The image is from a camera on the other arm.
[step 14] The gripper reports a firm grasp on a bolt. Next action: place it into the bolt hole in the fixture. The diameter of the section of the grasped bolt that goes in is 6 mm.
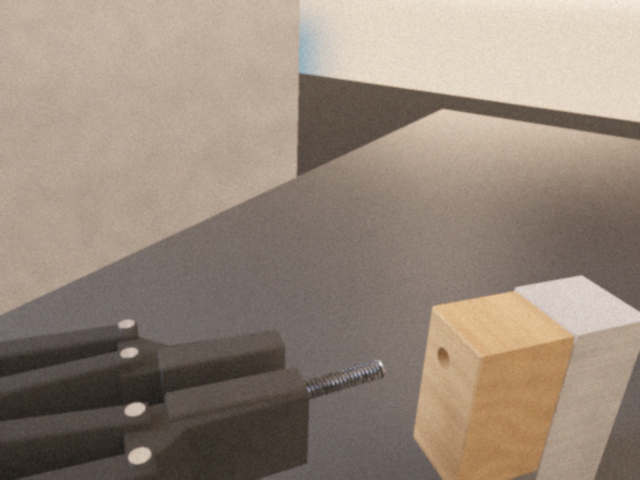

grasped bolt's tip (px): (380, 368)
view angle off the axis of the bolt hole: 61°
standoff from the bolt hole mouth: 22.9 mm
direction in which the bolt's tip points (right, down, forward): [0.90, -0.15, 0.41]
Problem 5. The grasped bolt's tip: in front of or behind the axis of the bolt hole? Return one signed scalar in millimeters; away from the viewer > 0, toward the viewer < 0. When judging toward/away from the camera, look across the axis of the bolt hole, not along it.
-0.4
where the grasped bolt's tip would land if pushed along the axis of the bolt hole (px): (443, 355)
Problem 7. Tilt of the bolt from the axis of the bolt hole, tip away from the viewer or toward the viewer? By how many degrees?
4° away
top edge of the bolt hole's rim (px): (440, 347)
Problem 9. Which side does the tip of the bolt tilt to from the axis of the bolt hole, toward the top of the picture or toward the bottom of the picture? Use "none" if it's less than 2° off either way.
up
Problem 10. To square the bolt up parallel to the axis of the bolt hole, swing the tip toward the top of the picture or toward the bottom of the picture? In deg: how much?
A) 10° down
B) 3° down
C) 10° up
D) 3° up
B
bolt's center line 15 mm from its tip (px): (337, 381)
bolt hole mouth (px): (443, 358)
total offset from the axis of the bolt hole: 1.2 mm
